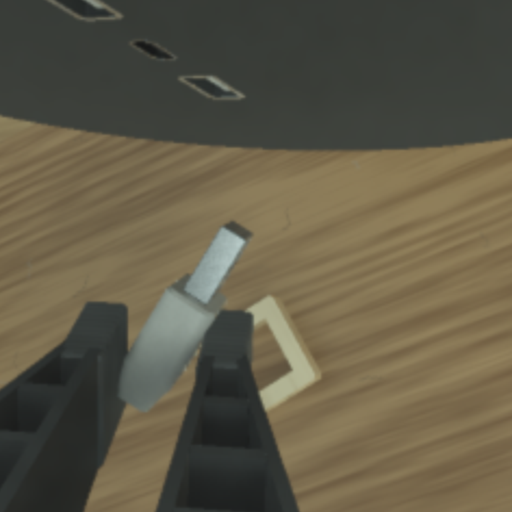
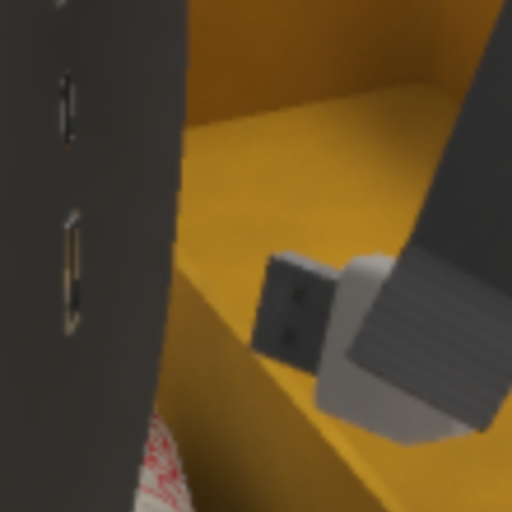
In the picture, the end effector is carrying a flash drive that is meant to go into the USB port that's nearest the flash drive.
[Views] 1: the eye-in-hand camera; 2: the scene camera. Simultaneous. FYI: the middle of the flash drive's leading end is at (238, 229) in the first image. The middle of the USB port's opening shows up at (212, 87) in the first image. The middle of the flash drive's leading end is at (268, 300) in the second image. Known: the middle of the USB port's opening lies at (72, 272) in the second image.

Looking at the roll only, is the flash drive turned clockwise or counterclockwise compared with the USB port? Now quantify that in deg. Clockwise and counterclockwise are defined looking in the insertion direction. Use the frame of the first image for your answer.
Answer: Clockwise, 19°
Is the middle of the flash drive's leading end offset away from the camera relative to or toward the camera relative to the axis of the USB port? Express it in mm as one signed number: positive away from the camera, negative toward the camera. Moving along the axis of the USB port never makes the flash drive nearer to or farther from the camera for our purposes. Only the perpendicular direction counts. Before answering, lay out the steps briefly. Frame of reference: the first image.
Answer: The first image: leading end at (238, 229), USB port at (212, 87)
The second image: leading end at (268, 300), USB port at (72, 272)
Let g be the gap along the axis, d the offset away from the first image's camera, and s the offset to the right in the first image
s ≈ 6.2 mm
In the first image it looks 22.5 mm out along the axis: 0.97 g + 0.24 d = 22.5
In the second image it looks 2.1 mm across the axis (down is positive): 1.0 d - 0.07 s = 2.1
Solving: g = 22.6 mm, d = 2.5 mm
Answer: 2.5
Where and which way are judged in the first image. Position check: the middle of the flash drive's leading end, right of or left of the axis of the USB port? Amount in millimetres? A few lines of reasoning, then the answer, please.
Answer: Leading end at (238, 229), USB port at (212, 87)
Gap along the axis ≈ 22.5 mm
Pushed straight in, it lands at (249, 94)
Its miss has a component of 37.7 px right
Scale that way ≈ 6.05 px/mm
Offset = 37.7 / 6.05 = 6.2 mm
Answer: Right, 6.2 mm
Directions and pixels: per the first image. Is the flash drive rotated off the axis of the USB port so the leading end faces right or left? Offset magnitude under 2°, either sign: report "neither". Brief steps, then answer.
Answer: Leading end at (238, 229)
30 mm back along its center line: (142, 386)
If it were straight, that would be at (223, 423)
The difference has a component of 84.4 px left
At about 6.31 px/mm, that's 84.4 / 6.31 = 13.4 mm
Its back end leans asin(13.4 / 30) = 27° that way, so its leading end points right
Answer: Right
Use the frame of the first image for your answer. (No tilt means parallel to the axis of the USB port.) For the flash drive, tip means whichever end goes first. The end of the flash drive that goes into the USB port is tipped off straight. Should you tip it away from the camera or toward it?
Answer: away
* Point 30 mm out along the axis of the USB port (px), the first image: (196, 272)
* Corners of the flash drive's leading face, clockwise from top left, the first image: (221, 224), (231, 219), (254, 233), (246, 240)
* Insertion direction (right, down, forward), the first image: [0.08, -0.97, 0.22]
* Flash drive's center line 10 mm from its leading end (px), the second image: (333, 326)
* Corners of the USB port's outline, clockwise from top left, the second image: (75, 214), (78, 309), (68, 330), (65, 233)
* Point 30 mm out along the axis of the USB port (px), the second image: (323, 286)
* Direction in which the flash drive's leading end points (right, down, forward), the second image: [-0.83, -0.22, 0.52]
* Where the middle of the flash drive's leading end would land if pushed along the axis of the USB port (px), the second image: (82, 290)
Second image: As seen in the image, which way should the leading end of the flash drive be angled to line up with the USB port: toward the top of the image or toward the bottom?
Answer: bottom
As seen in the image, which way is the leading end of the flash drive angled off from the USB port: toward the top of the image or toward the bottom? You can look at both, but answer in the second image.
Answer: top
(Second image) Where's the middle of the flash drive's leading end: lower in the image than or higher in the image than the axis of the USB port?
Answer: Lower
